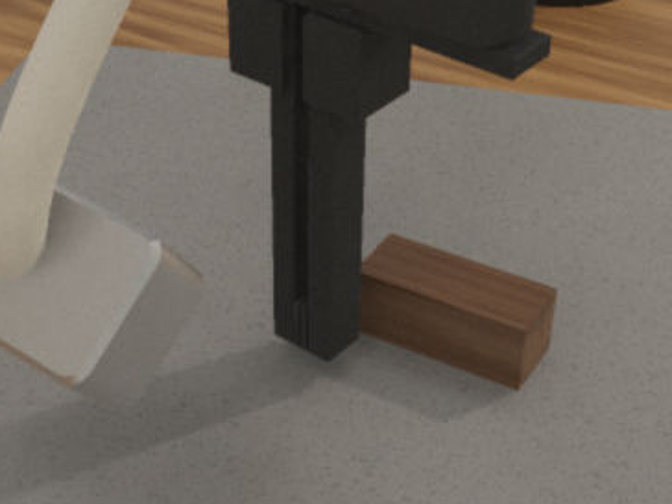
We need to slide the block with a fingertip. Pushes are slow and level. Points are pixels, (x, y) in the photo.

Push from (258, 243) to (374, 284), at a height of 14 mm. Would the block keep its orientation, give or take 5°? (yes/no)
yes
